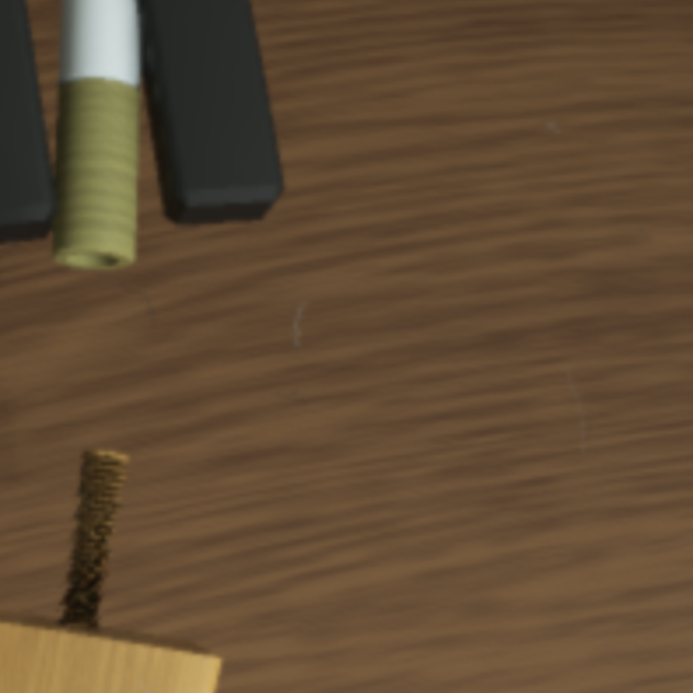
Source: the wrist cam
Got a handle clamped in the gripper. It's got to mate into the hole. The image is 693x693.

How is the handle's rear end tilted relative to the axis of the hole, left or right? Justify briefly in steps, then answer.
Tip at (105, 453)
20 mm back along its center line: (80, 612)
If it were straight, that would be at (98, 614)
The difference has a component of 18.1 px left
At about 8.11 px/mm, that's 18.1 / 8.11 = 2.2 mm
Its rear end leans asin(2.2 / 20) = 6° that way, so its tip points right
Final answer: Left
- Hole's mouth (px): (92, 260)
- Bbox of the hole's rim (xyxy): [66, 253, 119, 266]
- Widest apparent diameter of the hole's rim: 53 px
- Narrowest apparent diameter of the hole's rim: 13 px
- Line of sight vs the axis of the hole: 75°
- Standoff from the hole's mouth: 24.1 mm
